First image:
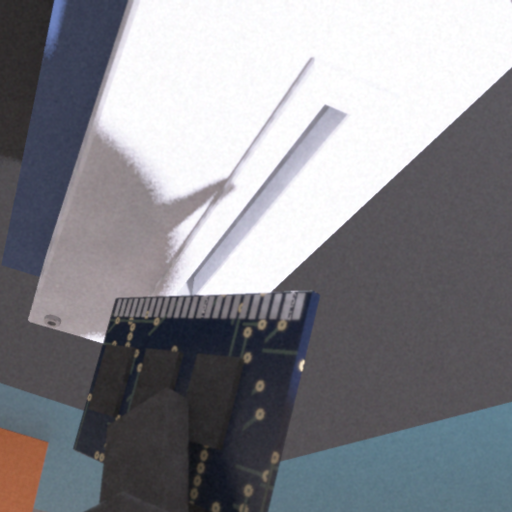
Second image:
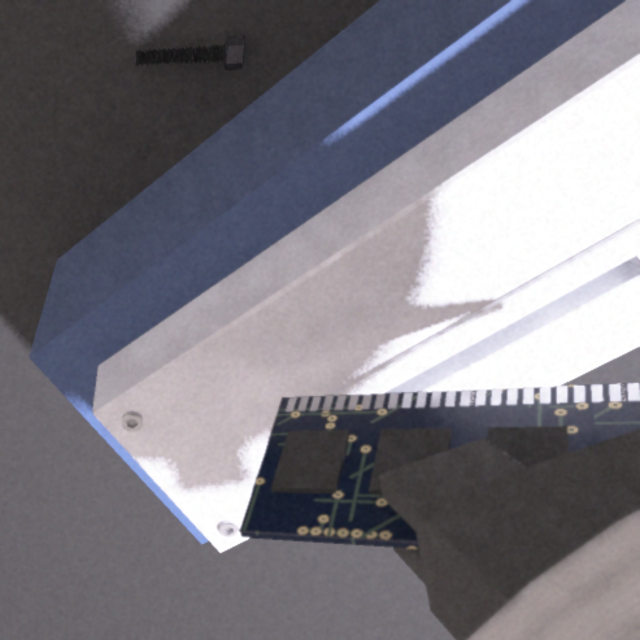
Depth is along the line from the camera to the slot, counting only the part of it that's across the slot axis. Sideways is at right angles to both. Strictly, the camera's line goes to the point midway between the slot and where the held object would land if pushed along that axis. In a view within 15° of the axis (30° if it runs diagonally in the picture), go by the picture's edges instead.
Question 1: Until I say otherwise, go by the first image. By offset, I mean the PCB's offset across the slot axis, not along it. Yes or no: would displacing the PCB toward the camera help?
Yes

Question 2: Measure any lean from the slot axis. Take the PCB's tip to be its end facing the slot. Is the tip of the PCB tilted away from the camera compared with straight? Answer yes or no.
no

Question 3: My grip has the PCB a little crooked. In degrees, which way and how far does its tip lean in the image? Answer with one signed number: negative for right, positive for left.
-8.5°

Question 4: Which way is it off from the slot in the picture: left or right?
Left
